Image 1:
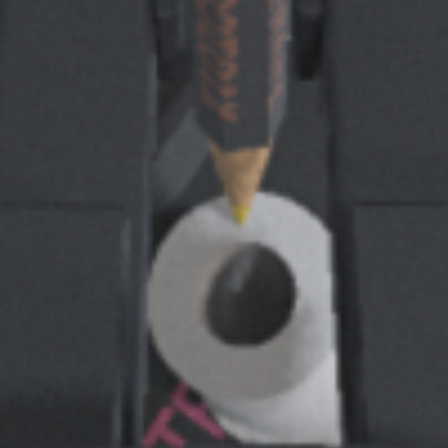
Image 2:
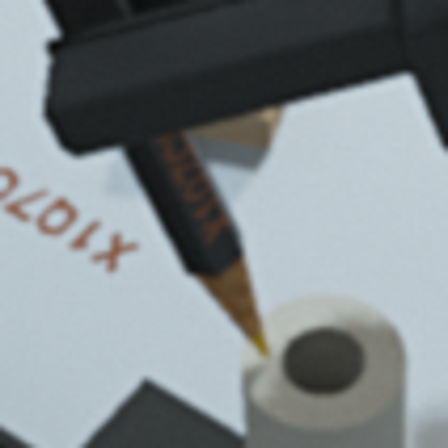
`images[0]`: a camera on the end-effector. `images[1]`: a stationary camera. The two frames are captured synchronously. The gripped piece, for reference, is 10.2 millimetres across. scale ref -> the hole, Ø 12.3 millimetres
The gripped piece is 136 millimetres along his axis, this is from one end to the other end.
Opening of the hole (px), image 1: x=246, y=294
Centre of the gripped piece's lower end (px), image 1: x=241, y=221
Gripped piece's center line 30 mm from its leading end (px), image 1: x=239, y=67
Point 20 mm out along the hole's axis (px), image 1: x=211, y=256
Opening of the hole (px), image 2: x=323, y=361
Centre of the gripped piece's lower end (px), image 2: x=266, y=356
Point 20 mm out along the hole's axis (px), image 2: x=321, y=279
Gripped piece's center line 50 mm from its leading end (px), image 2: x=136, y=103
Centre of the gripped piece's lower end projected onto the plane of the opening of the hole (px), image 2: x=266, y=362
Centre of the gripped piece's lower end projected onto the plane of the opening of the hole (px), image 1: x=243, y=224

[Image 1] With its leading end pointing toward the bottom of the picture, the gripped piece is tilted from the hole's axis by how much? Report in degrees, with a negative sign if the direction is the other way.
19

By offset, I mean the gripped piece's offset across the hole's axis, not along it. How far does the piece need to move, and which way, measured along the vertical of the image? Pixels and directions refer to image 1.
8 mm toward the bottom

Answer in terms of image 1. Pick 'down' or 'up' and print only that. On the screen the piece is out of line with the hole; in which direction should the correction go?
down
